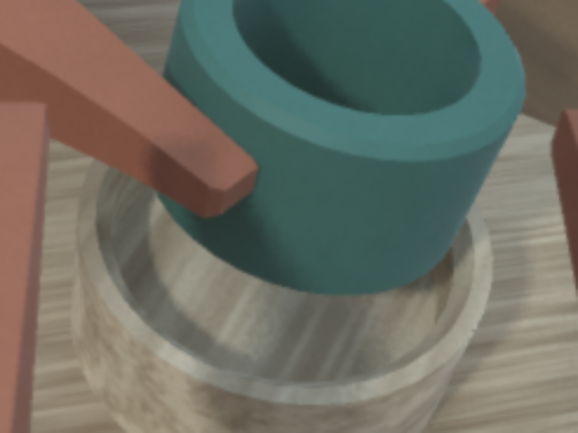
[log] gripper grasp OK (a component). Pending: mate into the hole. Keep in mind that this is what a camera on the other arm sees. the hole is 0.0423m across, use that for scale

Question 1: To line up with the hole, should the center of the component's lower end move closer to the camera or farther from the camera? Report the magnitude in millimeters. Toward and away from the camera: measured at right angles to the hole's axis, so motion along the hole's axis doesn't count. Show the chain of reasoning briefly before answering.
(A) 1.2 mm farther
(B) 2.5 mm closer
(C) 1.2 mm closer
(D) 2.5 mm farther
Bottom at (303, 173), hole at (285, 225)
Gap along the axis ≈ 7.1 mm
Pushed straight in, it lands at (292, 212)
Its miss has a component of 15.2 px farther from the camera
Scale that way ≈ 6.14 px/mm
Offset = 15.2 / 6.14 = 2.5 mm
Answer: B
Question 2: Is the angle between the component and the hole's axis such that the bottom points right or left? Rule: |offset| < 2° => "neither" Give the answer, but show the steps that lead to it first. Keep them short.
Bottom at (303, 173)
20 mm back along its center line: (353, 40)
If it were straight, that would be at (337, 47)
The difference has a component of 13.4 px right
At about 9.42 px/mm, that's 13.4 / 9.42 = 1.4 mm
Its tail end leans asin(1.4 / 20) = 4° that way, so its bottom points left
Answer: left
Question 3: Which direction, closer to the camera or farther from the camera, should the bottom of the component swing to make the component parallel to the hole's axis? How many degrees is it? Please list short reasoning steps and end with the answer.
If it were straight, the component would be seen about 44° from end-on
It's seen about 50° from end-on
Its tail end leans 50 - 44 = 6° farther from the camera, so its bottom points closer to the camera
Answer: farther, 6°
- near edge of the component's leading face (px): (274, 284)
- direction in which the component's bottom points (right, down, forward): [-0.17, 0.68, 0.71]
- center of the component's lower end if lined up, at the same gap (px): (295, 187)
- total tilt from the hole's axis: 7°
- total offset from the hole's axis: 2.5 mm
